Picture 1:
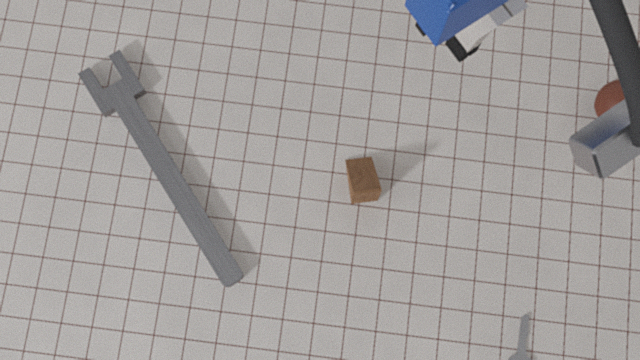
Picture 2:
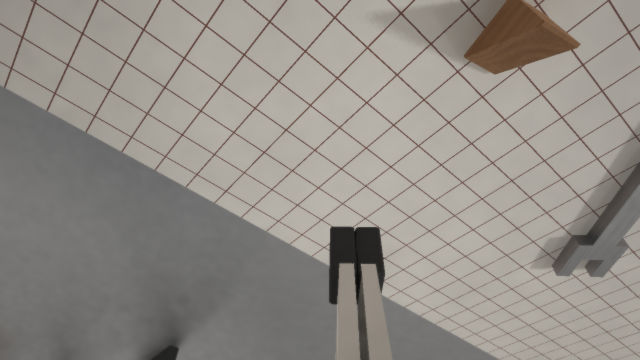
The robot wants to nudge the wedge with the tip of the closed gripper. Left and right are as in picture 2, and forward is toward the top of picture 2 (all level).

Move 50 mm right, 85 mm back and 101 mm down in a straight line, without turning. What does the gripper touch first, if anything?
Nothing
